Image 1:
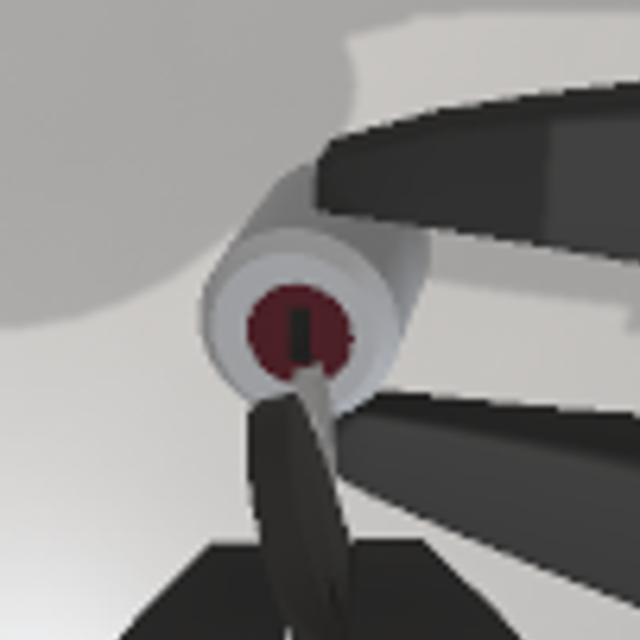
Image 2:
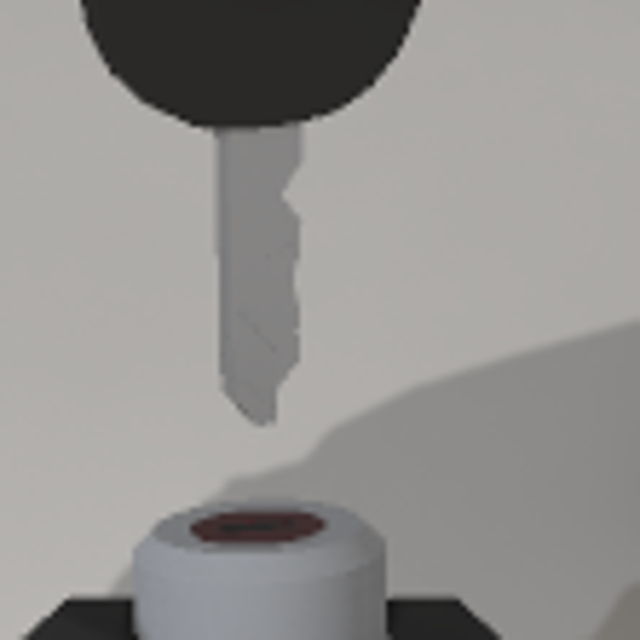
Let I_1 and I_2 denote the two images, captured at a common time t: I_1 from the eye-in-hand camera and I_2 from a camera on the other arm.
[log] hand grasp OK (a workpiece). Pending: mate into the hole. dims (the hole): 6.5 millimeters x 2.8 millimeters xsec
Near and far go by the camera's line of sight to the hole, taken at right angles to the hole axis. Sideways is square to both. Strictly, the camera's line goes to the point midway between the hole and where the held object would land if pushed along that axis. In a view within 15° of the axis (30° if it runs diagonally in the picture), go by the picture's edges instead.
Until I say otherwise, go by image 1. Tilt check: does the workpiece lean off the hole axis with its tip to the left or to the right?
left
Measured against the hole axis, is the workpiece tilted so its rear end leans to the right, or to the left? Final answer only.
right
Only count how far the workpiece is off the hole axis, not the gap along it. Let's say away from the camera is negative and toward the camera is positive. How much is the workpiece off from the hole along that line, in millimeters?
+1.7 mm
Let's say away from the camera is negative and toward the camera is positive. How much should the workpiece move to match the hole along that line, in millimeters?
-1.7 mm
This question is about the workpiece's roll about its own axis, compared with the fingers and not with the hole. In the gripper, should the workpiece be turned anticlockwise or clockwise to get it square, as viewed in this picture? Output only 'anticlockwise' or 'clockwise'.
clockwise
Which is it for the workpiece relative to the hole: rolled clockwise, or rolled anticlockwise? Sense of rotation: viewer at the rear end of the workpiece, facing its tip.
anticlockwise
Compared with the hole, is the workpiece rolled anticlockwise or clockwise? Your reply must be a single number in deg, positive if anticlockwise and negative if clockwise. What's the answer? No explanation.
16
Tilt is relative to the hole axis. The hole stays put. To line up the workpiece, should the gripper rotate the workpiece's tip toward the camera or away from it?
Rotate the tip 5° toward the camera.
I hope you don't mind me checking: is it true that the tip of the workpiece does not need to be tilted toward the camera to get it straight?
No
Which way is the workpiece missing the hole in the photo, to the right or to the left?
It's missing it to the right.
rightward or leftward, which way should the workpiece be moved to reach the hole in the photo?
leftward
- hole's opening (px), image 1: (299, 335)
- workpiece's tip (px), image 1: (313, 374)
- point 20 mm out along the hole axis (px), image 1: (258, 412)
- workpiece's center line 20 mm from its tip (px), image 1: (313, 461)
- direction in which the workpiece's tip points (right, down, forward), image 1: [0.01, -0.54, 0.84]
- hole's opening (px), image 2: (257, 526)
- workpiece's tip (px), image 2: (261, 419)
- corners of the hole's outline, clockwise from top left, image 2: (219, 526), (290, 520), (296, 527), (223, 533)
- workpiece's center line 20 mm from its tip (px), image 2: (258, 179)
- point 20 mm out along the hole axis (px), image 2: (248, 299)
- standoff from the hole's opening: 10.3 mm
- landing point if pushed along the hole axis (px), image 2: (265, 537)
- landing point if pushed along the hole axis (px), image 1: (332, 336)
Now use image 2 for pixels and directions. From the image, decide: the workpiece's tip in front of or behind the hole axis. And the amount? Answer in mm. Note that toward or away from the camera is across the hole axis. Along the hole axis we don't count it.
3.6 mm in front
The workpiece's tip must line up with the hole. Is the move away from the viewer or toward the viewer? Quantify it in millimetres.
3.6 mm away
